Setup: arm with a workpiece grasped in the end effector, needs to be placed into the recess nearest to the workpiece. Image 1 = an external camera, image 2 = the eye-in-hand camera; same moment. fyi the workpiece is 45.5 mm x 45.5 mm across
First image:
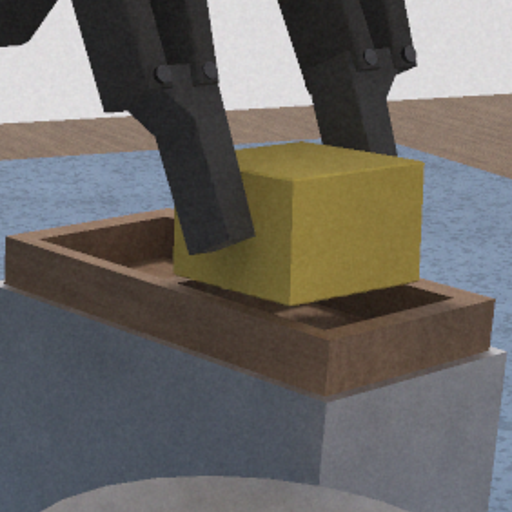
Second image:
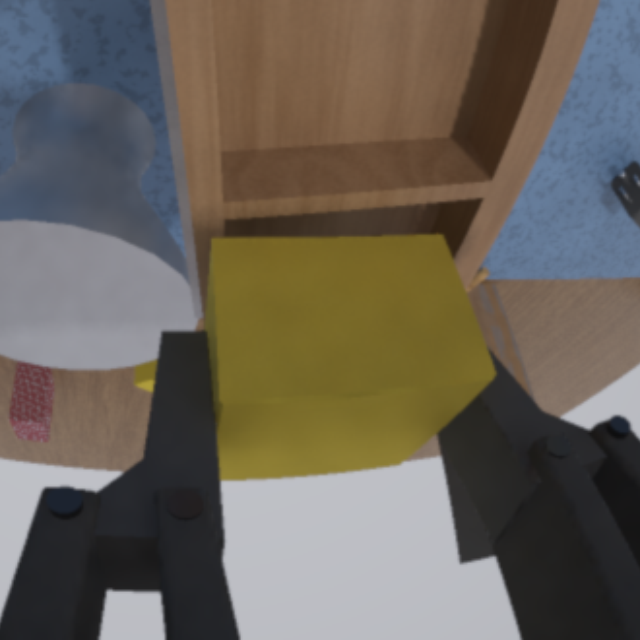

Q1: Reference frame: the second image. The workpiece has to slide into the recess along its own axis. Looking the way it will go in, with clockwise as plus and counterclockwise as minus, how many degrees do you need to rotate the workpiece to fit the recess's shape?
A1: -5.7°
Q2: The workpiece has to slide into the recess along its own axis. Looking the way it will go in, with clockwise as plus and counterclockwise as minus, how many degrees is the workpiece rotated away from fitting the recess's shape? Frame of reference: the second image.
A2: +5.7°
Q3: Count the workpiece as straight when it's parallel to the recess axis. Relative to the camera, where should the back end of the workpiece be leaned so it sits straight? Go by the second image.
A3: Away from the camera
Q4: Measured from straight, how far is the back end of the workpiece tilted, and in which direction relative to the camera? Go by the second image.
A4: 3.8°, toward the camera
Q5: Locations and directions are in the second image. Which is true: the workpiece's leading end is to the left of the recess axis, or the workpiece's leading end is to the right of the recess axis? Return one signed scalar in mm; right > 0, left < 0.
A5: -7.8
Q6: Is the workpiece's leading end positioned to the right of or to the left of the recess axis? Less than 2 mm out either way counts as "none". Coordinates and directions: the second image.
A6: left
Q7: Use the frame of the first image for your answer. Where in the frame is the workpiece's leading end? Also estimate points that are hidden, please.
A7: (294, 278)
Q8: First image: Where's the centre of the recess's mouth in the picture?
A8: (314, 290)
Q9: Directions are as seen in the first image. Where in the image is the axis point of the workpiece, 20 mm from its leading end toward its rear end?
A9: (296, 204)
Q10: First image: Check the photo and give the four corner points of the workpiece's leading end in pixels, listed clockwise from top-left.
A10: (176, 275), (299, 254), (415, 282), (289, 306)
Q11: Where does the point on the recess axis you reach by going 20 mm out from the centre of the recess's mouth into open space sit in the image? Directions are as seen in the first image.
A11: (320, 218)
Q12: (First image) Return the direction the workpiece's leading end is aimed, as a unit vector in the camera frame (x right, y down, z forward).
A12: [0.01, 0.96, 0.26]
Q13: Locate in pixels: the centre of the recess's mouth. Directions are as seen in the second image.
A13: (342, 285)
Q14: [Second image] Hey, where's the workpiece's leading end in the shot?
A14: (310, 304)
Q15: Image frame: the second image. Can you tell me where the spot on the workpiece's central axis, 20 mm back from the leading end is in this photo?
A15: (324, 387)
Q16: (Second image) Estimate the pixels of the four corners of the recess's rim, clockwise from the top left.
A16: (223, 219), (484, 197), (417, 325), (228, 345)
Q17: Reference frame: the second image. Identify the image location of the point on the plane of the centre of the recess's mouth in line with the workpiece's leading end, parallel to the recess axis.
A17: (307, 287)
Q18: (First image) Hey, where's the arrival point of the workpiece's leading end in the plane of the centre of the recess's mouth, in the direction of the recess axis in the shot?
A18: (293, 294)
